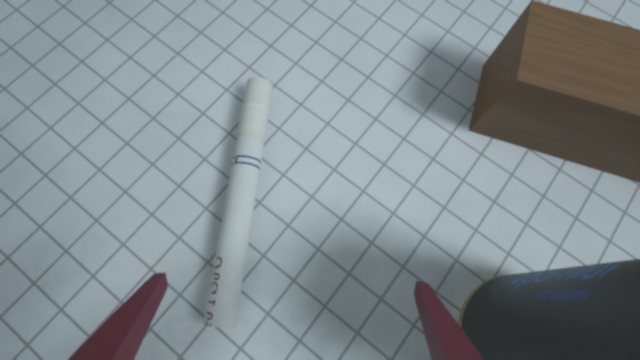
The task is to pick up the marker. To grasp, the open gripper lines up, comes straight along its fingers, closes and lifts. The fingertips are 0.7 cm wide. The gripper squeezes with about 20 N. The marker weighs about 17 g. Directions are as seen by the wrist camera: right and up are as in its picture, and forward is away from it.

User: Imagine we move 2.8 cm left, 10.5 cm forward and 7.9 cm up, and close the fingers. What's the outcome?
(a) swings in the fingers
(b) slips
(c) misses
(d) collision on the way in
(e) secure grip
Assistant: e

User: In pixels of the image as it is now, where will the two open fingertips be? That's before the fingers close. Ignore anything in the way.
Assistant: (192, 100) and (323, 106)

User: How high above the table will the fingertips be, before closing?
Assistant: 1.0 cm

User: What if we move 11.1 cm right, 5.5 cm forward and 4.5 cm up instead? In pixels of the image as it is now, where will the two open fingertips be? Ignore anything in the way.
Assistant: (453, 151) and (619, 157)

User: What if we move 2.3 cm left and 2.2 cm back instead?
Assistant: (41, 301) and (346, 310)
